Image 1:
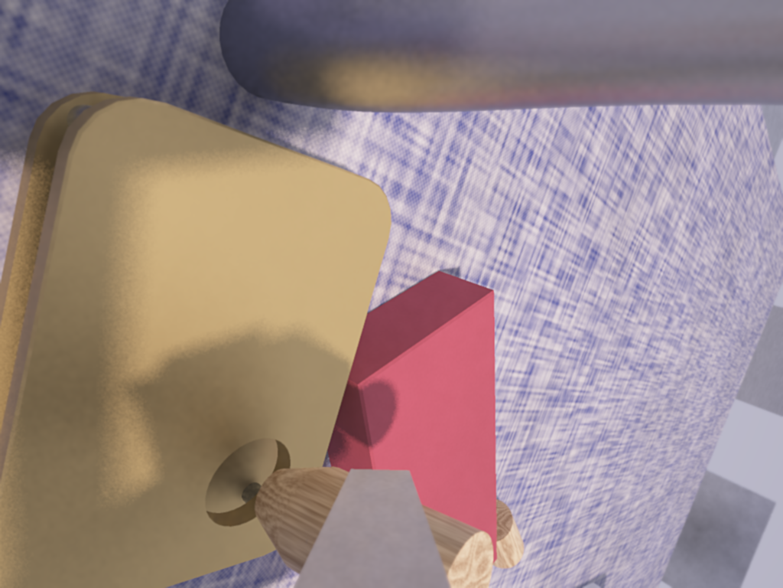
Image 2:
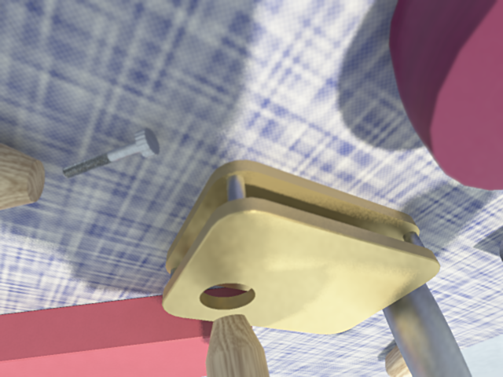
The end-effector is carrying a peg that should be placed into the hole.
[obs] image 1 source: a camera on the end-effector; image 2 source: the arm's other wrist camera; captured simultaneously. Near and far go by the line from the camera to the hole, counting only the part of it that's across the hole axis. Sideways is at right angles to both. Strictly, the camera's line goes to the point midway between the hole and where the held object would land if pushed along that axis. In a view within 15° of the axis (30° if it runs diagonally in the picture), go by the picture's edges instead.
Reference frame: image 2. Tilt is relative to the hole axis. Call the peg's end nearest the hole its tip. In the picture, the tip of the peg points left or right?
left

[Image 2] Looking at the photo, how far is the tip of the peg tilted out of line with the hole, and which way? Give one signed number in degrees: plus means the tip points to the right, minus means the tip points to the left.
-5.9°

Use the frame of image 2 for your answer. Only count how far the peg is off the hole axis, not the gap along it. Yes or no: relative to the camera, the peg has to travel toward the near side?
Yes

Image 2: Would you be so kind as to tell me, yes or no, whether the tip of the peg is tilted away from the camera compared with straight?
No

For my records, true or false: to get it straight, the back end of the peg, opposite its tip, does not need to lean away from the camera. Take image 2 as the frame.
True

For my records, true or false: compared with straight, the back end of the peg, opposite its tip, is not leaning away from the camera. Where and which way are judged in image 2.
False
